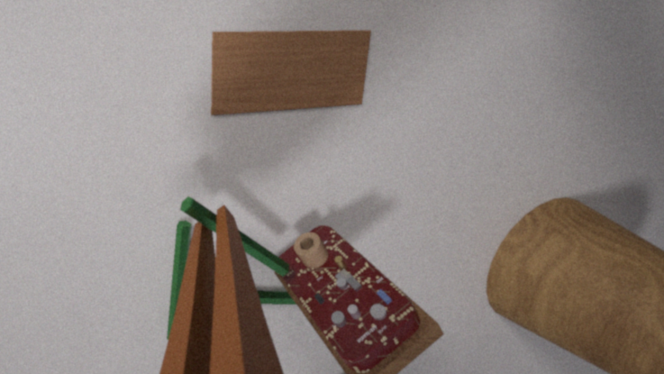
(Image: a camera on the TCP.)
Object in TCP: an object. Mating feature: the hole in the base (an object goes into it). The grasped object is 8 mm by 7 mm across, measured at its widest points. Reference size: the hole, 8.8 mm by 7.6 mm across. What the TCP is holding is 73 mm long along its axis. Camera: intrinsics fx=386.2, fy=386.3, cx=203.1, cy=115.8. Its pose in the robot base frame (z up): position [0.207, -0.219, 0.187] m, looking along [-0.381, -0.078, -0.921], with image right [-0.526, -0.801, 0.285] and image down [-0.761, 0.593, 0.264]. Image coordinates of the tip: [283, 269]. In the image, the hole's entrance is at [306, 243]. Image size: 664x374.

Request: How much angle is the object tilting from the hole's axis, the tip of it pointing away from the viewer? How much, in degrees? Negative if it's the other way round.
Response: 6
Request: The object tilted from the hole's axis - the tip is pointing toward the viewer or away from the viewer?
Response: Away
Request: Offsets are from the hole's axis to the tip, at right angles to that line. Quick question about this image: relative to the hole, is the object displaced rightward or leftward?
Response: It's displaced leftward.
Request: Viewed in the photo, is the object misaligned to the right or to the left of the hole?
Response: Left
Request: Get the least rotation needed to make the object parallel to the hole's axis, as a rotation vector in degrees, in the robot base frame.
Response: [0, 5, -14]
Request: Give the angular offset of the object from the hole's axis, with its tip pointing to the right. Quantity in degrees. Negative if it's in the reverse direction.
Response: 14
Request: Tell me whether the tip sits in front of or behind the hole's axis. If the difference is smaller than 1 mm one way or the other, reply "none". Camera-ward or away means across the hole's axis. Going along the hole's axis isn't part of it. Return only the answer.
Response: In front
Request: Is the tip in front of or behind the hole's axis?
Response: In front
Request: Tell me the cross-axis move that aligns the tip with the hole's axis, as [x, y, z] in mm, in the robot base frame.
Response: [0.0, -18.1, -5.8]
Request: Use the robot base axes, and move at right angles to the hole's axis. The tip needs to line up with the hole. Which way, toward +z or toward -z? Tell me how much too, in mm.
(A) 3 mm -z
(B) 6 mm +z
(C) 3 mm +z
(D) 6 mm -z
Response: D
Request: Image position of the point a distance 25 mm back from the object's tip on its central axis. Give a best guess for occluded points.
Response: [254, 249]
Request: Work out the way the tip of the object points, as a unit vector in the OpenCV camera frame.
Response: [0.68, 0.57, 0.46]
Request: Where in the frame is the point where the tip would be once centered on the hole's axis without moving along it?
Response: [305, 241]
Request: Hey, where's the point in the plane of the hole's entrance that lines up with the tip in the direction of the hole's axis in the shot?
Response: [285, 271]
